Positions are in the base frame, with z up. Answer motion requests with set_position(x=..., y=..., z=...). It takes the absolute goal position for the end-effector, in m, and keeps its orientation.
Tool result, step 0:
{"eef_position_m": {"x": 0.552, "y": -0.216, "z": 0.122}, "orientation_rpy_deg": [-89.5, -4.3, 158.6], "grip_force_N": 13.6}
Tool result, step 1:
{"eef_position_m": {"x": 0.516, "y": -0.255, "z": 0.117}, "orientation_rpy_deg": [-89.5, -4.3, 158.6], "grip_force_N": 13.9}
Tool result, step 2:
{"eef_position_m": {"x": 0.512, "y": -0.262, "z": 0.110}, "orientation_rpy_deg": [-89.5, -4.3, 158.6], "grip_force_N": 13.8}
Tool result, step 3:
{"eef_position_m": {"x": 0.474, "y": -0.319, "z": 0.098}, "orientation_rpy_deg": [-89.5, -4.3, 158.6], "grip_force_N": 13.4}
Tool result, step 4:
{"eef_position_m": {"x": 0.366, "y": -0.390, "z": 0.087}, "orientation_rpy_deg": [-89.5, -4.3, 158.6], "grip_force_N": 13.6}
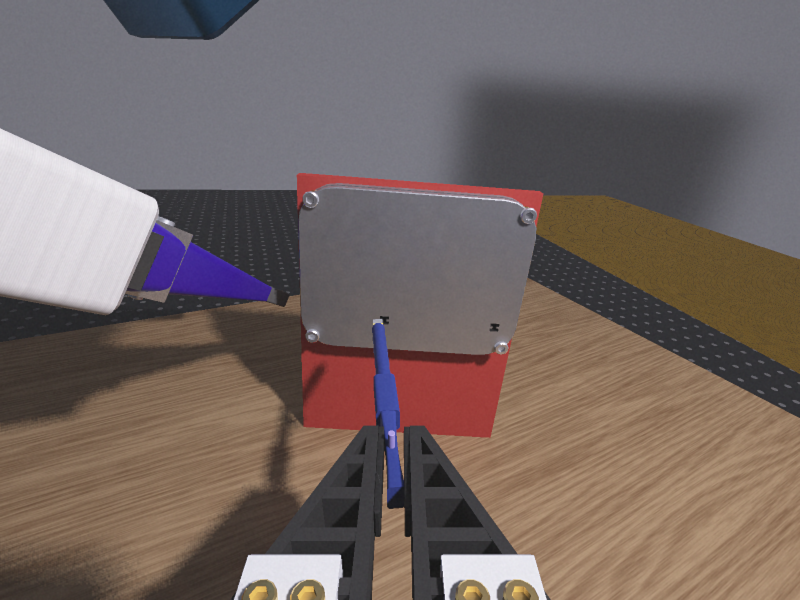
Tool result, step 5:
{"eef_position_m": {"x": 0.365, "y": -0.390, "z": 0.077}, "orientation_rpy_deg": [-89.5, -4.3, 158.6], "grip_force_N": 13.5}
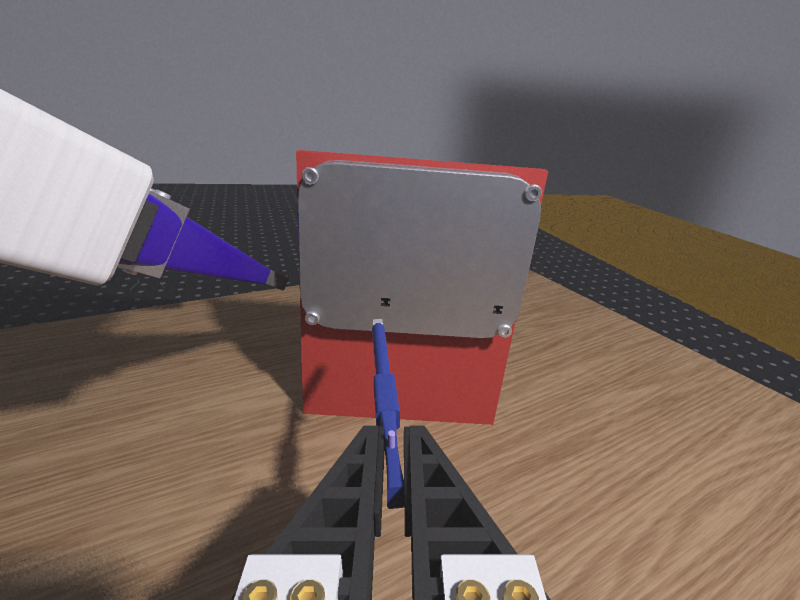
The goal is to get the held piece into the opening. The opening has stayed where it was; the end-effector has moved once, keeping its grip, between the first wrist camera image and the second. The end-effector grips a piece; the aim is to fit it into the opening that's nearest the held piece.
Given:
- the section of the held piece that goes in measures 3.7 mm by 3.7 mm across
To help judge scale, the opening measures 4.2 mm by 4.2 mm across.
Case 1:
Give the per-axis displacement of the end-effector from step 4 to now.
{"x": -0.001, "y": 0.000, "z": -0.010}
